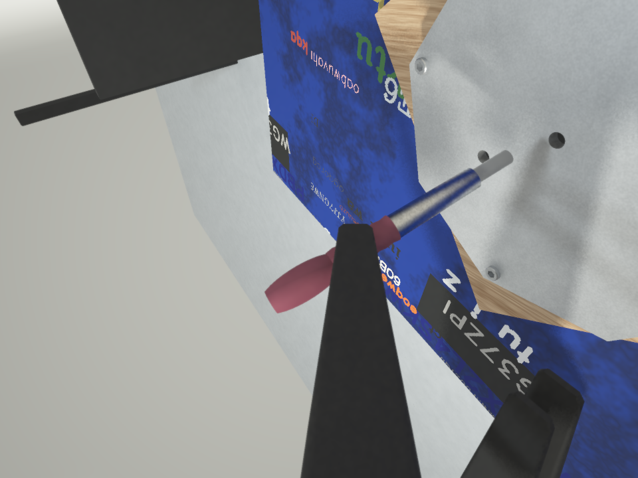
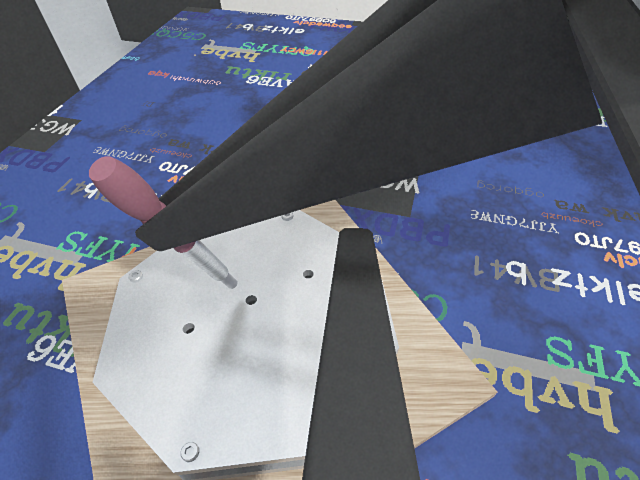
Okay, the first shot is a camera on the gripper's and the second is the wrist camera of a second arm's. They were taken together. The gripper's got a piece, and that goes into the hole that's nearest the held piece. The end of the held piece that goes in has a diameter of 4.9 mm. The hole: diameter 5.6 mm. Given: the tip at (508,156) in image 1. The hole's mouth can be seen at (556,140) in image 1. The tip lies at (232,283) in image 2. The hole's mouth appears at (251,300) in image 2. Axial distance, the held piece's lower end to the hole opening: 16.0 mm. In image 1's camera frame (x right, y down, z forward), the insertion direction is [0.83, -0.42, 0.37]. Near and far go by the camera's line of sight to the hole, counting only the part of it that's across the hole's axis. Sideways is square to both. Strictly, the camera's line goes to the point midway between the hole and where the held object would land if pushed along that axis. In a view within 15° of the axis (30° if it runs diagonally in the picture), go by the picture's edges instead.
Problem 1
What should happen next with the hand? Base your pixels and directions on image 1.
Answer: Swing the piece's tail end 4° up in the image and 17° towards the camera, pivoting on its tip. Shift the piece 2.7 mm down in the image and 5.4 mm towards the camera. Then guide it straight in.
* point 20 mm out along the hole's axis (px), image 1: (516,161)
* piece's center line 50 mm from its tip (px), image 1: (378,236)
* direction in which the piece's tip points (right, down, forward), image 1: [0.85, -0.52, 0.08]
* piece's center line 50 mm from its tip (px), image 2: (177,234)
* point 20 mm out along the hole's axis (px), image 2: (244,275)
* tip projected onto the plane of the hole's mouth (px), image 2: (238,303)
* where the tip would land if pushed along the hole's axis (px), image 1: (539,140)
